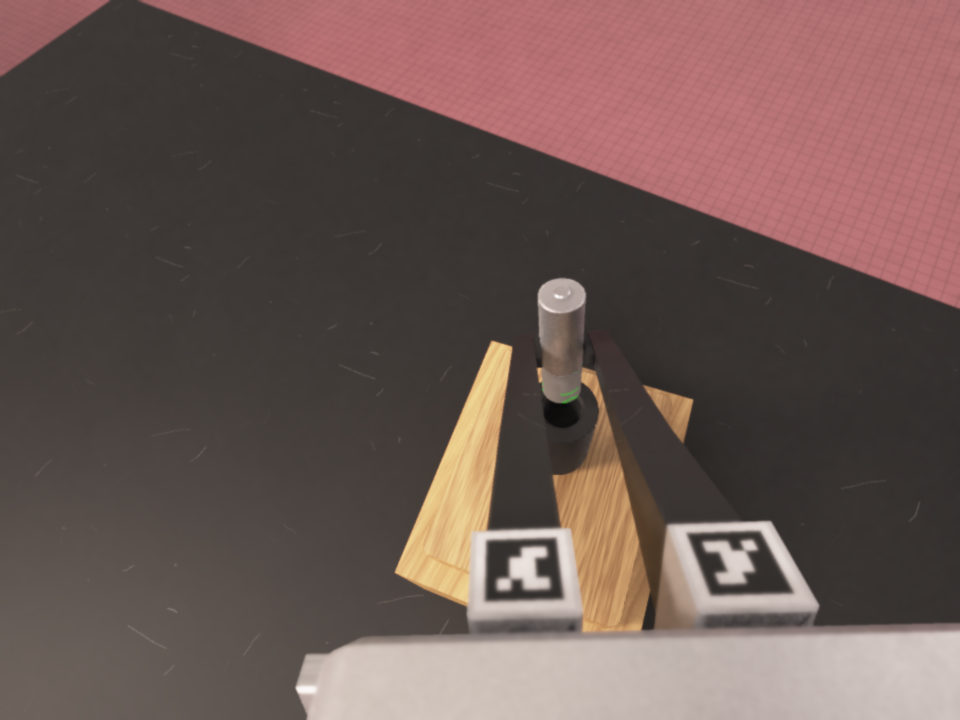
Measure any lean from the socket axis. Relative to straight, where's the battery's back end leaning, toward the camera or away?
It's leaning away from the camera.

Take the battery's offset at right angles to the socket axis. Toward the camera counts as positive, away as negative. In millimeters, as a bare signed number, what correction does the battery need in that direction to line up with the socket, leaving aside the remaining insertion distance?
3.4

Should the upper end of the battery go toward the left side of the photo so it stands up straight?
No

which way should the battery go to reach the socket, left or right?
right
